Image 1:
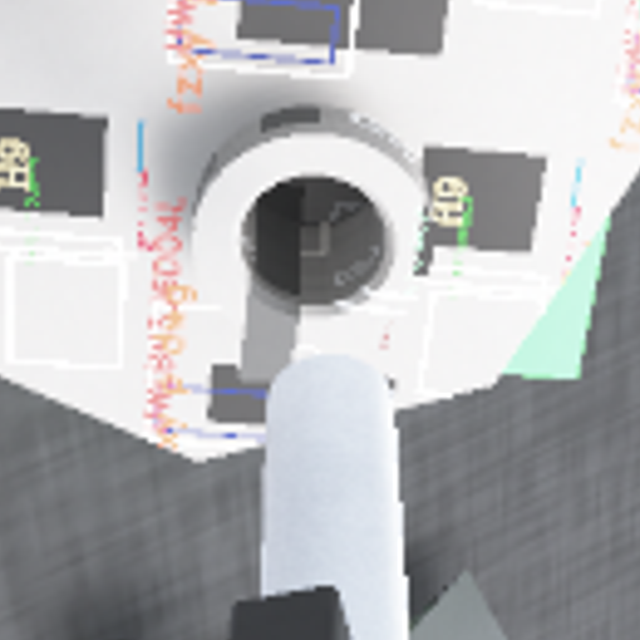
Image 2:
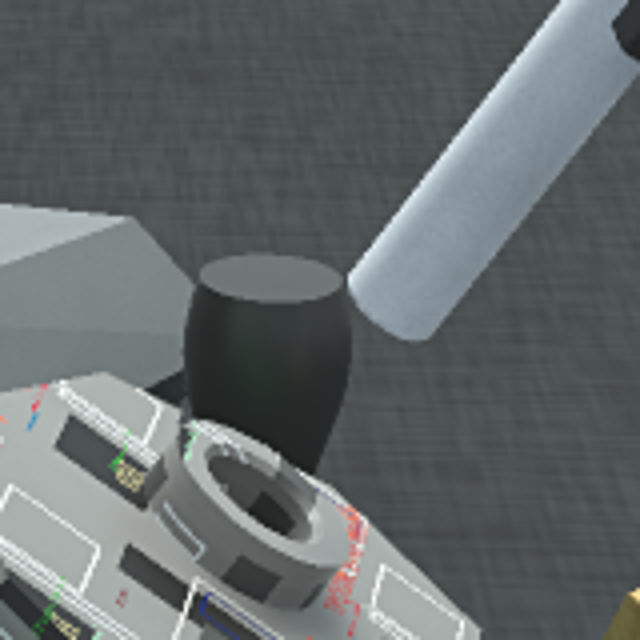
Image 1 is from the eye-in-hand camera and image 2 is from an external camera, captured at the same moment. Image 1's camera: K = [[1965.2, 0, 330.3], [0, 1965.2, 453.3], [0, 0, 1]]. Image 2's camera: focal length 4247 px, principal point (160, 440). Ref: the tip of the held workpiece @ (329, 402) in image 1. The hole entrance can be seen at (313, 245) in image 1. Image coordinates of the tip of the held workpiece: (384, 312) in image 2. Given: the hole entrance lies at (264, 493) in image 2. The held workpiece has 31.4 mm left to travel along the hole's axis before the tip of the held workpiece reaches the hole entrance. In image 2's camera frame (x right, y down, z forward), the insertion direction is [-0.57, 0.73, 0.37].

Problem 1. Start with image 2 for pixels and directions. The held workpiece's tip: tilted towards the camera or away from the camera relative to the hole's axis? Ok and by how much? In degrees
towards, 1°
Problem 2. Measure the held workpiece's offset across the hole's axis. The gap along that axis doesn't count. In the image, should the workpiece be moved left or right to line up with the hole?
Right
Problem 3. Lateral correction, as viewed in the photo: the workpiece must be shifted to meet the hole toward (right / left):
Right
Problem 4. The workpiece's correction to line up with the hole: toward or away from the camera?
Toward
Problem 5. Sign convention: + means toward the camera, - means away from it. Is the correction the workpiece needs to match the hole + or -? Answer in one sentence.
The correction is +.
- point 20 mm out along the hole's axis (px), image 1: (313, 325)
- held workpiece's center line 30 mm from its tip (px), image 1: (332, 564)
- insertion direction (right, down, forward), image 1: [-0.01, -0.55, 0.83]
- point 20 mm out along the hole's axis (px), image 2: (346, 389)
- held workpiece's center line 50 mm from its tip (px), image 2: (600, 36)
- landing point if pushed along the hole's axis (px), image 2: (255, 476)
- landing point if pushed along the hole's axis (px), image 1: (327, 270)
